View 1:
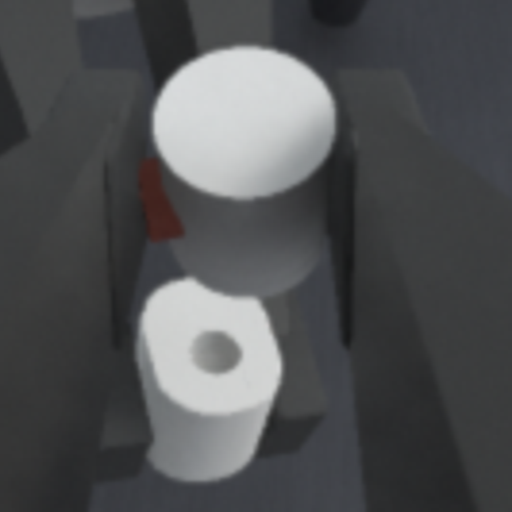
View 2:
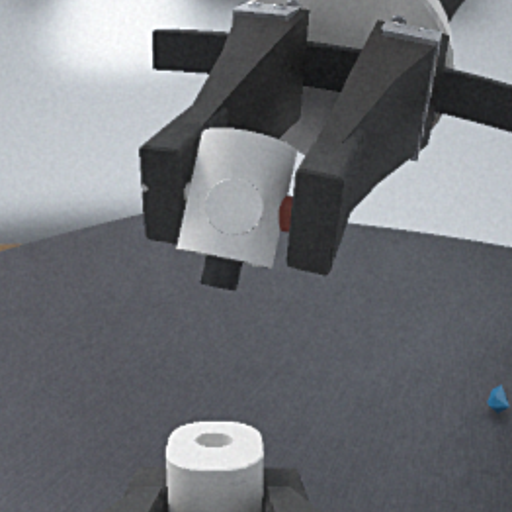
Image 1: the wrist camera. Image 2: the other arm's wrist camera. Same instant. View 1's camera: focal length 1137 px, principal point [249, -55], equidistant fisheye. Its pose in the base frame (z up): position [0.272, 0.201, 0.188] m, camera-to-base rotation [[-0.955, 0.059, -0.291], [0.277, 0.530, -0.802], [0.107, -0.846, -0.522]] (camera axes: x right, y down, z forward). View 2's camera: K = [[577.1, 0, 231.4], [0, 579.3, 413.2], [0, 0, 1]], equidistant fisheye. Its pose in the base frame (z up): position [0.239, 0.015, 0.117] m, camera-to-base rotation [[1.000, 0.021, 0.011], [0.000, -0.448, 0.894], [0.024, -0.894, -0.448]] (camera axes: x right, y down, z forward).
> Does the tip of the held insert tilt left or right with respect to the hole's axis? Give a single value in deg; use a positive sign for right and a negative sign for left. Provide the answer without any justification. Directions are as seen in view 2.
-12
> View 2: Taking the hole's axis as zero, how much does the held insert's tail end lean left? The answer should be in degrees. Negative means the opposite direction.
-12
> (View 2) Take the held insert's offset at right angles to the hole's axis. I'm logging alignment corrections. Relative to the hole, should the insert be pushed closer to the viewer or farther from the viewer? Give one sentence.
It should be pushed closer to the viewer.
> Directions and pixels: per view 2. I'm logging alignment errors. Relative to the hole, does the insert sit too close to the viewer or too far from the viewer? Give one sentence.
It sits too far from the viewer.
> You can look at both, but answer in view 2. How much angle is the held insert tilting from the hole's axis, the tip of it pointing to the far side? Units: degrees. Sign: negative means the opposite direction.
-7
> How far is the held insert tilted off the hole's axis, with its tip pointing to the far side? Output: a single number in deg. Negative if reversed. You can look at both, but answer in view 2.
-7
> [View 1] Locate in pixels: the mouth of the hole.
[215, 351]
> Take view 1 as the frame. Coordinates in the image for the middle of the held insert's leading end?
[249, 251]
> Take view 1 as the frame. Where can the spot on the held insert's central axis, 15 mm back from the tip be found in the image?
[246, 185]
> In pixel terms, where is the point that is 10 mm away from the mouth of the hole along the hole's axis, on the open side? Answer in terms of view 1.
[225, 311]
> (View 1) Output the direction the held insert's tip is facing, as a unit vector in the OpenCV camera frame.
[0.02, 0.68, 0.73]
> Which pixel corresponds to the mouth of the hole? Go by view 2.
[214, 439]
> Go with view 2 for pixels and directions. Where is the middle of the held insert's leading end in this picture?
[218, 287]
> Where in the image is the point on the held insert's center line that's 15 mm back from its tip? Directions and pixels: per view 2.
[235, 206]
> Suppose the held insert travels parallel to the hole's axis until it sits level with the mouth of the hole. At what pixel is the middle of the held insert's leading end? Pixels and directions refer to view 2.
[219, 432]
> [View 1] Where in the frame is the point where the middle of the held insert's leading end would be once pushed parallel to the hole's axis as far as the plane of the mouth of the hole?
[215, 374]
